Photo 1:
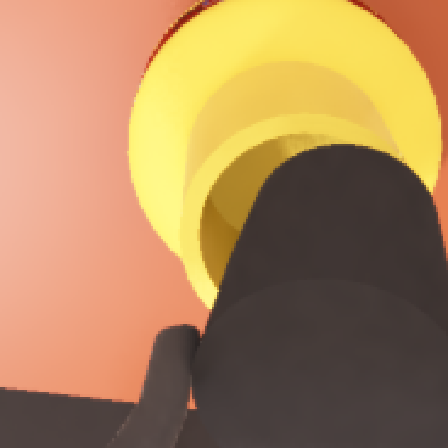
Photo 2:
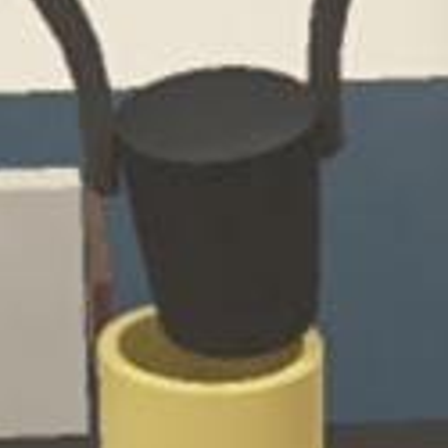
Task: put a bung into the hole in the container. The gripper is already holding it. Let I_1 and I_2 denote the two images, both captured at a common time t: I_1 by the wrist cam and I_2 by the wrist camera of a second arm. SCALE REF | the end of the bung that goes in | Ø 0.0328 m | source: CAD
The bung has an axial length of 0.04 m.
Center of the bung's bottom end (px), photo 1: [345, 227]
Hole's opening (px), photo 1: [304, 235]
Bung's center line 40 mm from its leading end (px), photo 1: [328, 391]
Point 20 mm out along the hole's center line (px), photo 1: [313, 282]
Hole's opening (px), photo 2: [209, 342]
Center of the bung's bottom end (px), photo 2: [237, 308]
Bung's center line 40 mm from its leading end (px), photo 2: [214, 112]
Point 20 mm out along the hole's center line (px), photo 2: [208, 235]
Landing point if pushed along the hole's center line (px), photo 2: [237, 332]
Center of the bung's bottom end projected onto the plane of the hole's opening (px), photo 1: [342, 218]

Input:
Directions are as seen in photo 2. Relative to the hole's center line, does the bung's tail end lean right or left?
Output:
Left

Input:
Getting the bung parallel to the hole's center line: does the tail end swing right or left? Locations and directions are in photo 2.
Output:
Right

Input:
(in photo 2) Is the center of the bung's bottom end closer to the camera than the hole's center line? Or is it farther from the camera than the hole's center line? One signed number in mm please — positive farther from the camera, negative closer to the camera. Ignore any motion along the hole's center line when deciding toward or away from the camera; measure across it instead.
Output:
4

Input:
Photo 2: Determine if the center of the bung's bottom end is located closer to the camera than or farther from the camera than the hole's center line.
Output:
Farther

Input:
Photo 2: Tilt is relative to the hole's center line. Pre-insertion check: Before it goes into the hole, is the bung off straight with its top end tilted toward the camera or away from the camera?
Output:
Its top end is tilted 14° toward the camera.

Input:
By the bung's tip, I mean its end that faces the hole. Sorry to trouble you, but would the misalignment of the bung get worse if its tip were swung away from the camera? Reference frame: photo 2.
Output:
Yes
